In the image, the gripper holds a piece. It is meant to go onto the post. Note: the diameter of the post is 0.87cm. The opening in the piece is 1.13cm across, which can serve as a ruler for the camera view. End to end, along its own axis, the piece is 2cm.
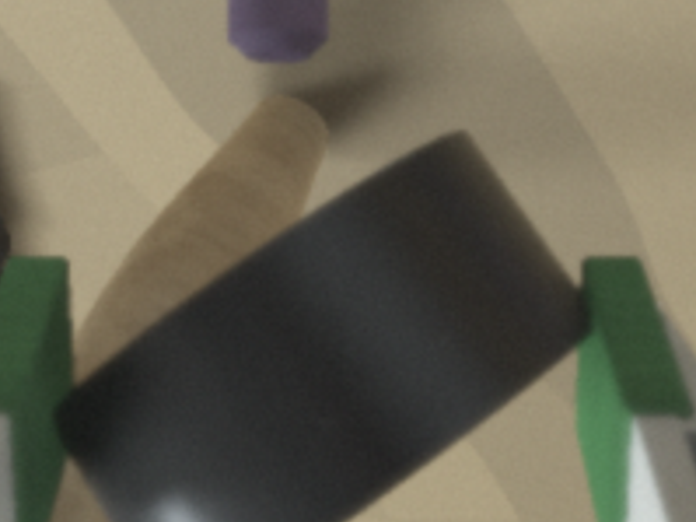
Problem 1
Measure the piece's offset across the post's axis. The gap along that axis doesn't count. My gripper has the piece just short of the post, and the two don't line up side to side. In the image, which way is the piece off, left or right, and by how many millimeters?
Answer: Left, 1.0 mm
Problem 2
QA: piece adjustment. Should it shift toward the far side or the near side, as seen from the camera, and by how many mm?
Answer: Near side, 8.2 mm
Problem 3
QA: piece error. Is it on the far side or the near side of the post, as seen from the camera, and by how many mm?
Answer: Far side, 8.2 mm
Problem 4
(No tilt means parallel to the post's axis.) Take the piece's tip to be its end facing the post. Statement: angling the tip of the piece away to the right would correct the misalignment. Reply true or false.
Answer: true
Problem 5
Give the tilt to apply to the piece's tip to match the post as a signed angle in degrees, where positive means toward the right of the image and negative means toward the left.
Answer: +34°
